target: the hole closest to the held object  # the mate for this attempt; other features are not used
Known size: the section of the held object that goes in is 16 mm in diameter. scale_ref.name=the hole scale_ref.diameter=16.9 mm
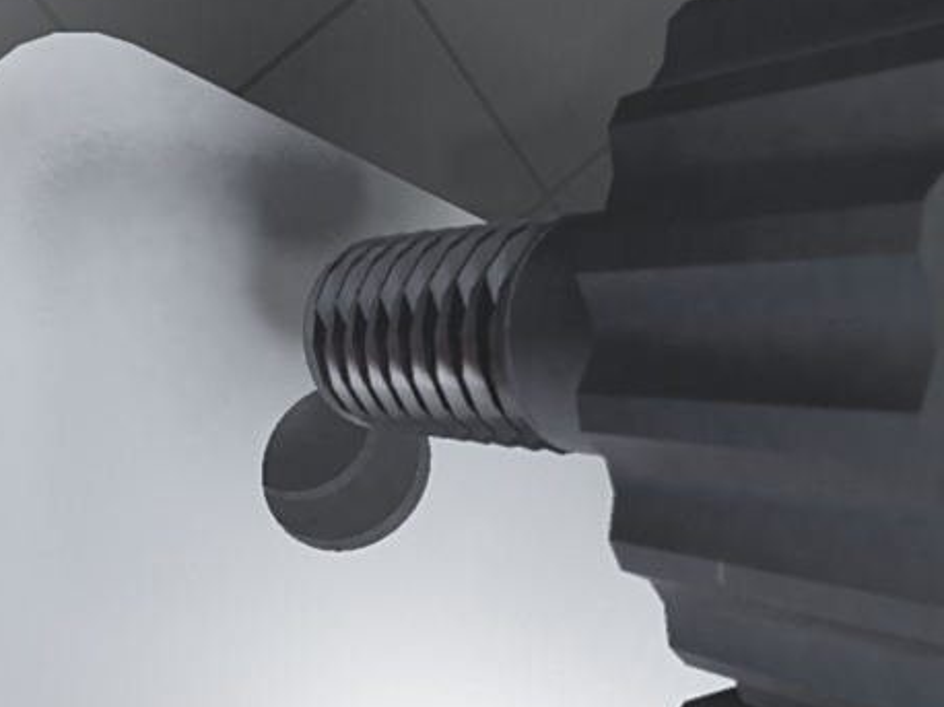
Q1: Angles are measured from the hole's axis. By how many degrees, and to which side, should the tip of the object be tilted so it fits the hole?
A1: 18.4° to the right
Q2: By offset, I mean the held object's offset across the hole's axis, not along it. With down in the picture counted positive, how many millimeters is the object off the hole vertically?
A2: -15.0 mm
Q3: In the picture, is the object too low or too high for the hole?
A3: It's too high in the picture.
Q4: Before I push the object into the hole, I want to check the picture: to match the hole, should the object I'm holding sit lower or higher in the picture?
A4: lower
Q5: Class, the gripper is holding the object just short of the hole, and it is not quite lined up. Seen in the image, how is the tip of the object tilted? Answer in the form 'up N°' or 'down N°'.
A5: down 9.5°
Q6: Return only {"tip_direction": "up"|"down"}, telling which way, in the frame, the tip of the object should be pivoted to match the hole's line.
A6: {"tip_direction": "up"}
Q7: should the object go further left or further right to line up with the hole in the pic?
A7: further right
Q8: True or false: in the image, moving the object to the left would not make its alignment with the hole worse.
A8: False
